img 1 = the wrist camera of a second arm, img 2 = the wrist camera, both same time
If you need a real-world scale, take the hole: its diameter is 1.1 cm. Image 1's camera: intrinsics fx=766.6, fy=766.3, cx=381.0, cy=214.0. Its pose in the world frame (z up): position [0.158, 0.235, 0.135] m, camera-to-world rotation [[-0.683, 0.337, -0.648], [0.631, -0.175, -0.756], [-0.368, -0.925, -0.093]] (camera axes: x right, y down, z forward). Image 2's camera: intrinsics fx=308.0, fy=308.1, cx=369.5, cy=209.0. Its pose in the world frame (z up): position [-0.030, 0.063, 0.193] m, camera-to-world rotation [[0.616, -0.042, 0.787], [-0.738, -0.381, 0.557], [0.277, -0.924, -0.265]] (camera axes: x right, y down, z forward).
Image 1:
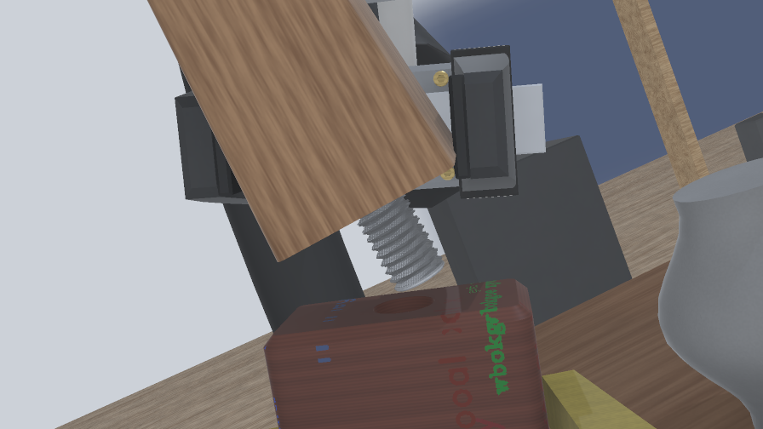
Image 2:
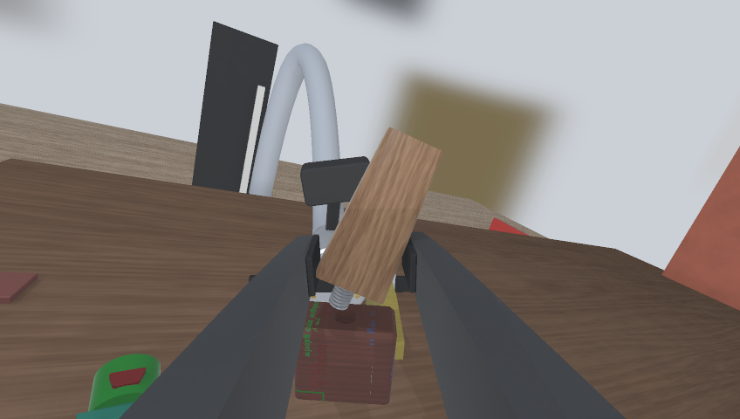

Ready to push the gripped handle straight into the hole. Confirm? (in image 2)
Not yet. Swing the gripped handle's back end 20 degrees left and 3 degrees toward the camera, pivoting on its leading end. Move the gripped handle 3.8 mm right and 2.3 mm toward the camera. Then slide it straight in.
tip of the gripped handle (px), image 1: (420, 277)
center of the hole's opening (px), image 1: (403, 304)
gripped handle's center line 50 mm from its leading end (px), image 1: (270, 17)
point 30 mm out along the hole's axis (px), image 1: (375, 135)
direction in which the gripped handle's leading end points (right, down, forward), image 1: [0.50, 0.86, 0.13]
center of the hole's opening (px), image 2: (345, 316)
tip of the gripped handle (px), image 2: (338, 303)
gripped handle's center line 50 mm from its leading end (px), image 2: (382, 207)
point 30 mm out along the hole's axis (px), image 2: (348, 257)
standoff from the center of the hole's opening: 4.9 mm
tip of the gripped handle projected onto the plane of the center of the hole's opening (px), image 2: (337, 312)
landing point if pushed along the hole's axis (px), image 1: (425, 304)
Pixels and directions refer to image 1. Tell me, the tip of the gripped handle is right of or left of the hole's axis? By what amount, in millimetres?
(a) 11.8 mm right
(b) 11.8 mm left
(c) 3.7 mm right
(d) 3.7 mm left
c
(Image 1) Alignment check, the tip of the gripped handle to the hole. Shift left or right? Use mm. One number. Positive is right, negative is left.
-3.7
